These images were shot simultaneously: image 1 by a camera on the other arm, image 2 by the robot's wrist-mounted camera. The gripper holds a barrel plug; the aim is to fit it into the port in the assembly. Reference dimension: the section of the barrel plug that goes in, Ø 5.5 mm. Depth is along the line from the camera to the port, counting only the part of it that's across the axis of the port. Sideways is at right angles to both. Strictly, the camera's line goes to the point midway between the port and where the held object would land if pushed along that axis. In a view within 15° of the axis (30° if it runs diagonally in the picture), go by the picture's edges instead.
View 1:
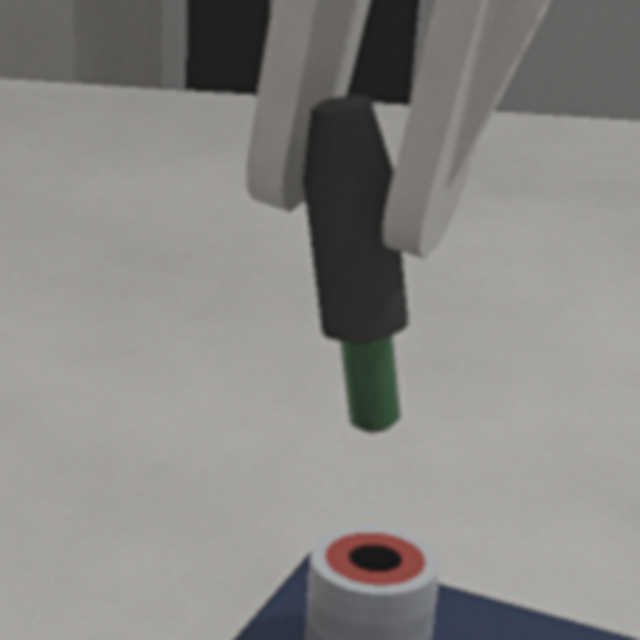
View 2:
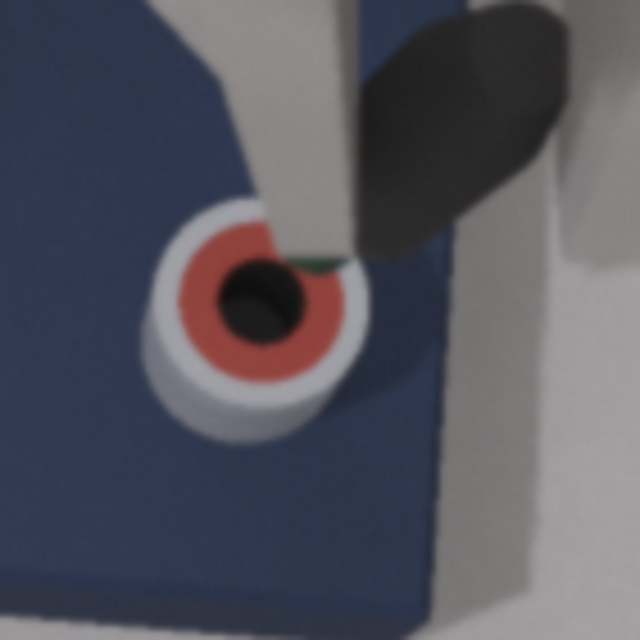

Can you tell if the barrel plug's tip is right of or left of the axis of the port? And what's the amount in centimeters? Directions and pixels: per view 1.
Left, 0.12 cm
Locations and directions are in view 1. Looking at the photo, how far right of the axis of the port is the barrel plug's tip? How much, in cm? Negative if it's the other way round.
-0.12
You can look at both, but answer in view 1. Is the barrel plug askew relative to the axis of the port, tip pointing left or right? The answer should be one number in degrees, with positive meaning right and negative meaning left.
10
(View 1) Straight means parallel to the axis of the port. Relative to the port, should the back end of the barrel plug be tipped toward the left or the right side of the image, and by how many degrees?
Toward the right side, 10 degrees
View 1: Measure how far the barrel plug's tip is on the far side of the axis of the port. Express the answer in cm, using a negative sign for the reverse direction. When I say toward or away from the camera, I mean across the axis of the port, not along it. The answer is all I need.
0.02
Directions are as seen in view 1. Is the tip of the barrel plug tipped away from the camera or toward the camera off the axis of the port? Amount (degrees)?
Toward, 3°
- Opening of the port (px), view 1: [375, 558]
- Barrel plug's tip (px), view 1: [375, 425]
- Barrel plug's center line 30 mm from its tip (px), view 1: [344, 139]
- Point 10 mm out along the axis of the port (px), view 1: [382, 478]
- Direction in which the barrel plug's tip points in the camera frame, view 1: [0.12, 0.88, 0.46]
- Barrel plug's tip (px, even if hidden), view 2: [311, 235]
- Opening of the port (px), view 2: [261, 301]
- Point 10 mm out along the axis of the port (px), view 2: [279, 262]
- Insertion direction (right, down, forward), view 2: [-0.16, 0.27, 0.95]
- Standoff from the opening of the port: 1.60 cm
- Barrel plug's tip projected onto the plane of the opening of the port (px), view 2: [280, 300]
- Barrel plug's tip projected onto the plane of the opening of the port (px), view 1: [364, 556]
